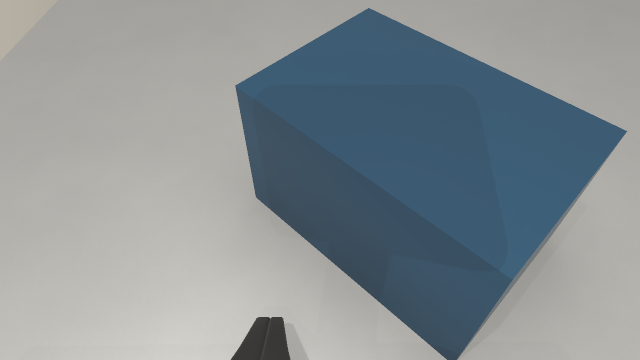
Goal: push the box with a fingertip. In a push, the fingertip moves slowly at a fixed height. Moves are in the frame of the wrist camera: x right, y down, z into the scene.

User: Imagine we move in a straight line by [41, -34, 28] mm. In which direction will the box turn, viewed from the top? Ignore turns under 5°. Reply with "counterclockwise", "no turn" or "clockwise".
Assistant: no turn
